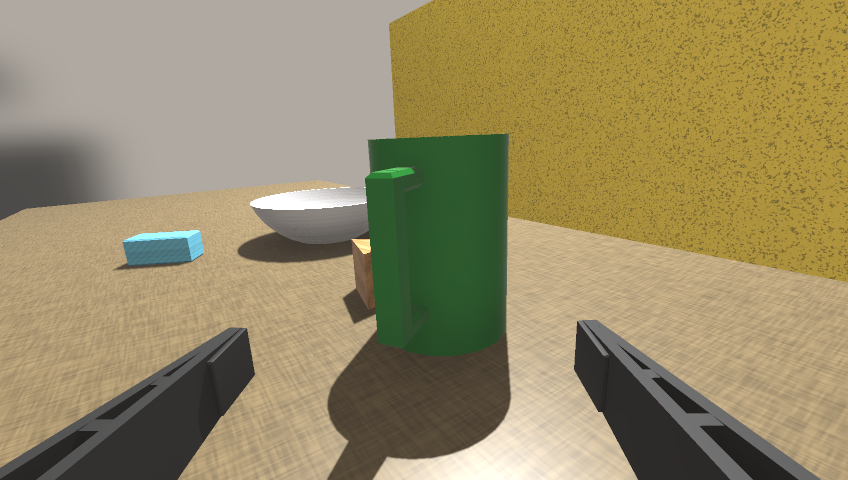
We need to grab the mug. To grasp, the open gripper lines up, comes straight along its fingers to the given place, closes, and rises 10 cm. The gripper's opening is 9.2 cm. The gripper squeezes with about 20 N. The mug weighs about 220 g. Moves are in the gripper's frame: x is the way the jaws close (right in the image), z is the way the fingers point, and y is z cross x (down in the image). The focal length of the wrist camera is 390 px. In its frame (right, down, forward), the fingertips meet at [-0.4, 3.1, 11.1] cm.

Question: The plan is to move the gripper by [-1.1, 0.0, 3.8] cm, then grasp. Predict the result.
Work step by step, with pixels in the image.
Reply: Open fingertips: [270, 299] and [511, 294]
Their height above the table: 4.5 cm
Way in: clear.
Between the pads: nothing. They close 0.7 cm short of it.
Answer: The fingers miss it, and close on air.
